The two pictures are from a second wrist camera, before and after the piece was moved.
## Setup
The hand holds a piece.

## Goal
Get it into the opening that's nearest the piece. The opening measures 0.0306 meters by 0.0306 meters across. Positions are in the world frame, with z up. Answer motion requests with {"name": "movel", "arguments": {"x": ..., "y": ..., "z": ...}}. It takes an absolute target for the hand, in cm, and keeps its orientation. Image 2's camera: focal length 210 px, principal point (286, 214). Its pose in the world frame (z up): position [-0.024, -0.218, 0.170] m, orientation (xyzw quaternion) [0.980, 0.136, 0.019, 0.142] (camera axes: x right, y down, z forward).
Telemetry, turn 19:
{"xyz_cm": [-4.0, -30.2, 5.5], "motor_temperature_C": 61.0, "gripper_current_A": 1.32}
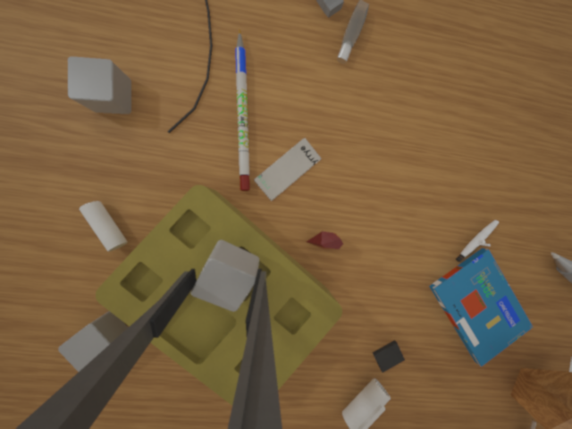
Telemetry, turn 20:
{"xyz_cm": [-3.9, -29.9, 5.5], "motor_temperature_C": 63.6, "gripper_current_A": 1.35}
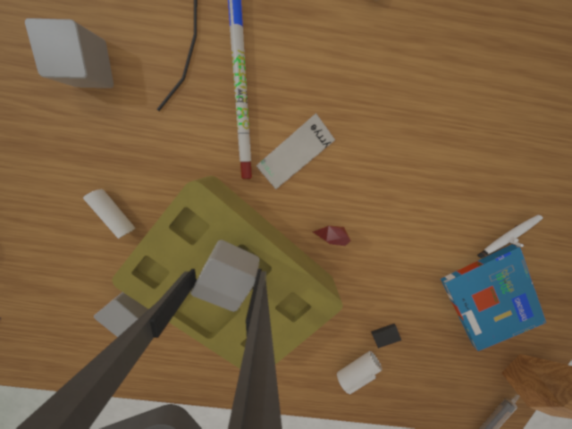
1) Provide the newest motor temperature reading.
63.6 C
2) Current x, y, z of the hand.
[-3.9, -29.9, 5.5]
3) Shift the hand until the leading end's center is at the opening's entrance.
{"name": "movel", "arguments": {"x": -3.0, "y": -30.7, "z": 4.5}}
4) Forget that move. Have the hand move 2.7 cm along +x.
{"name": "movel", "arguments": {"x": -1.2, "y": -29.9, "z": 5.5}}
